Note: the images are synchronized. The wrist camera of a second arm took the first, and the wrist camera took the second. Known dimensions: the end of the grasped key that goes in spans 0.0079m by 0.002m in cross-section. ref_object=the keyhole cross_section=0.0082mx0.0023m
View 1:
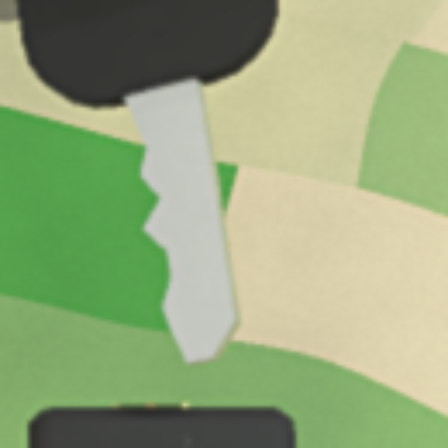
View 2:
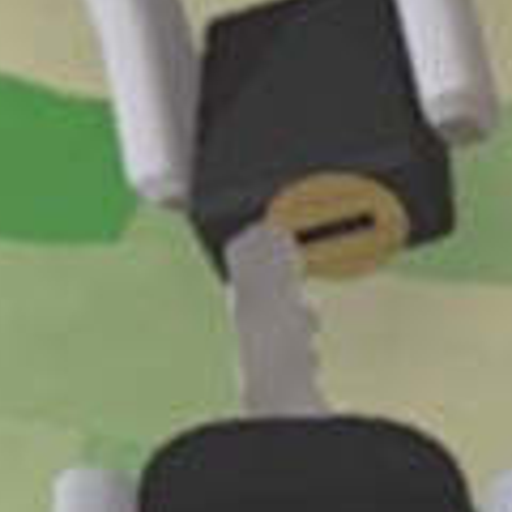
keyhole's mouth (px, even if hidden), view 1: (146,417)
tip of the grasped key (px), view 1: (202,361)
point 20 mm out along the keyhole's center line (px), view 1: (143,217)
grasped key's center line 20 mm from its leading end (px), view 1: (171,156)
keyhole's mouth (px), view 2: (335,229)
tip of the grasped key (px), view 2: (267,232)
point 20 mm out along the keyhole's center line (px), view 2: (336,380)
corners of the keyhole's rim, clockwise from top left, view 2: (291,231), (371,210), (379,226), (300,247)
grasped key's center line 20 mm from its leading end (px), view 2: (286,375)
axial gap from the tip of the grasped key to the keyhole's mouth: 4.3 mm
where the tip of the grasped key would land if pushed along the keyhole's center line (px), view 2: (268,202)
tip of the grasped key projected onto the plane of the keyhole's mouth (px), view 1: (203,407)
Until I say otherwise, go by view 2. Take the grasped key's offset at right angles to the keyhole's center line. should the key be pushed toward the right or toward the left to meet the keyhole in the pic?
toward the right
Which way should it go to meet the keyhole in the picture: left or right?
Right
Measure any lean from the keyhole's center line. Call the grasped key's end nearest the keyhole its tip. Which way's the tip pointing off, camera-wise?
Away from the camera.
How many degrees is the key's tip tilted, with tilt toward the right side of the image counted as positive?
-6°
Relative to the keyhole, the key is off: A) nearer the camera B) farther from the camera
A
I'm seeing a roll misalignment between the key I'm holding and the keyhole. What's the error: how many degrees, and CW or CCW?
23° CW
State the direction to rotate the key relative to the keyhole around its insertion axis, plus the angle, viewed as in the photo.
counterclockwise, 23°
